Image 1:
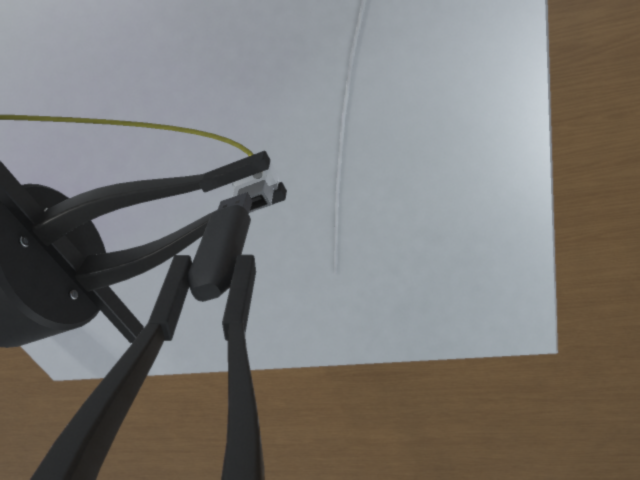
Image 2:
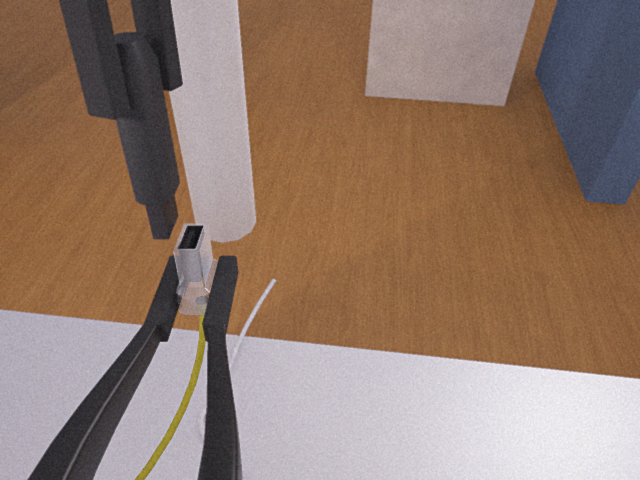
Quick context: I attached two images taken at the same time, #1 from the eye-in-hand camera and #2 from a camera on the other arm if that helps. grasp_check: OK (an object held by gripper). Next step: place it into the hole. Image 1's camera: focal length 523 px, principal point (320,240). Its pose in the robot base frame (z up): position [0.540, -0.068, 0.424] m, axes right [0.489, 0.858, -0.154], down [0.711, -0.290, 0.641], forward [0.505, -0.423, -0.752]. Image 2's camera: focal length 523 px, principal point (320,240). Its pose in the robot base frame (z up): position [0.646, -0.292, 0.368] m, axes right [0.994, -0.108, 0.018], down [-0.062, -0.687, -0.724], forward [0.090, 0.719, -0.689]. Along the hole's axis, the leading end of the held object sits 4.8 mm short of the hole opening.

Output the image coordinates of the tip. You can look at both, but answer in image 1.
(236,200)
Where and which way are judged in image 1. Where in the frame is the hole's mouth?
(250,204)
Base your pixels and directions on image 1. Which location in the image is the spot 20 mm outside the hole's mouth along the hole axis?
(244,232)
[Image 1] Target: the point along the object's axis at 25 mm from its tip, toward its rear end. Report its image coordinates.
(223,239)
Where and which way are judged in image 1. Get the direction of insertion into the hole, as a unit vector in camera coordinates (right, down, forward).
[0.01, -0.59, 0.81]
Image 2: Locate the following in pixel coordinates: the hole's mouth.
(191,237)
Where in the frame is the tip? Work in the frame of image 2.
(166,227)
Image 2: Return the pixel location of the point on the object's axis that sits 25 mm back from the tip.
(149,148)
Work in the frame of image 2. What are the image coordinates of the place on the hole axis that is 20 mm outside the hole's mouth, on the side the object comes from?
(181,176)
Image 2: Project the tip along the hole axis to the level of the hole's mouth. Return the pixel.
(169,241)
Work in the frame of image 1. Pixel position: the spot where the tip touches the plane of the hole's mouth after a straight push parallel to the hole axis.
(238,194)
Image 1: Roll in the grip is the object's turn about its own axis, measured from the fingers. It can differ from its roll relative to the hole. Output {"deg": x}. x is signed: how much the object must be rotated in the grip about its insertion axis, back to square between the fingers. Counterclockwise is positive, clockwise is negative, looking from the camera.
{"deg": -21.4}
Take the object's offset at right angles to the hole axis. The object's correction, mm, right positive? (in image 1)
5.7 mm
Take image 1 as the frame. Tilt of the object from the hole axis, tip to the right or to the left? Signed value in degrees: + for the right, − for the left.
1.9
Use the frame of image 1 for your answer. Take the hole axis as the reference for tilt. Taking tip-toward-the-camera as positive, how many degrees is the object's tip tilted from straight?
1.5 degrees
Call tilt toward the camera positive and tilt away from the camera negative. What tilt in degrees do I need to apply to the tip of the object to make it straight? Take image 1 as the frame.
-1.5°
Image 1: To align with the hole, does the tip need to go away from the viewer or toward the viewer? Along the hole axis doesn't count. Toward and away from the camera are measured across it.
away
